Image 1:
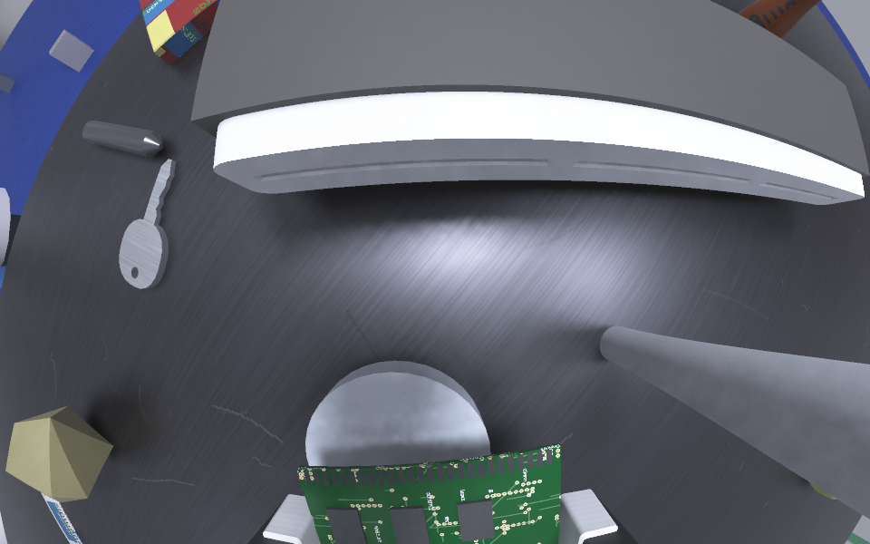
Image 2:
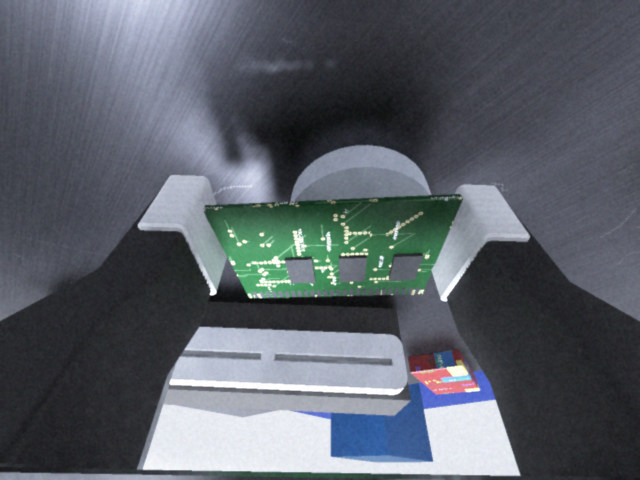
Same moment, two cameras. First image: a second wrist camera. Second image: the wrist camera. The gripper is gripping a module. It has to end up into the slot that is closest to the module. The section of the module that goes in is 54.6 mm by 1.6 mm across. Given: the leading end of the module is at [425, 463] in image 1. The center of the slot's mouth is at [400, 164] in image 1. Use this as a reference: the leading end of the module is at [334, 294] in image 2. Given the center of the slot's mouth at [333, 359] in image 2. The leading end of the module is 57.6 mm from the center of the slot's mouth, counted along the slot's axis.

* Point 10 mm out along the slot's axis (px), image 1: [402, 218]
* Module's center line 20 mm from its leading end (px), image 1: [437, 535]
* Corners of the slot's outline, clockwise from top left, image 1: [256, 176], [551, 160], [546, 164], [262, 180]
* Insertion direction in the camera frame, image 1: [-0.05, -1.00, 0.00]
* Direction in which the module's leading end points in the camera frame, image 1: [-0.12, -0.99, 0.02]
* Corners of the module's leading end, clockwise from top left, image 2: [252, 294], [418, 289], [419, 294], [251, 298]
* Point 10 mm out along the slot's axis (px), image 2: [333, 351]
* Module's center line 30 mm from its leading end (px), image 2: [330, 230]
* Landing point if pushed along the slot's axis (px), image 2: [329, 356]
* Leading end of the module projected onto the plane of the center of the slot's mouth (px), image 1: [410, 165]
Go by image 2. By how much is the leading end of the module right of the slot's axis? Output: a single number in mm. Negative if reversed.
-2
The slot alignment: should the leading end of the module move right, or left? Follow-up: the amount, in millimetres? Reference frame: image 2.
Right, 2 mm
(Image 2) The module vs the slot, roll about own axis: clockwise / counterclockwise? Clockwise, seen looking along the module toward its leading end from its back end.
Counterclockwise
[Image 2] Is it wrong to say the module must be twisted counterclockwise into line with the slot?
Yes
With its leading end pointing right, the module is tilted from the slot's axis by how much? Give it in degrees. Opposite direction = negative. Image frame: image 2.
3.8
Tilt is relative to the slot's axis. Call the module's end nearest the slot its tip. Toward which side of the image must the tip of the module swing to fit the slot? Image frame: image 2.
Left
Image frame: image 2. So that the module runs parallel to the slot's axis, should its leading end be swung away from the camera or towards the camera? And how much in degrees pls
Towards, 1.4 deg
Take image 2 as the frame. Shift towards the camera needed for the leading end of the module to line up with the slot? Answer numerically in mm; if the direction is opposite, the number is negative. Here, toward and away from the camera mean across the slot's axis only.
1
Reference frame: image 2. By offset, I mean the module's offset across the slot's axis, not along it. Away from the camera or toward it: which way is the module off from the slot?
away
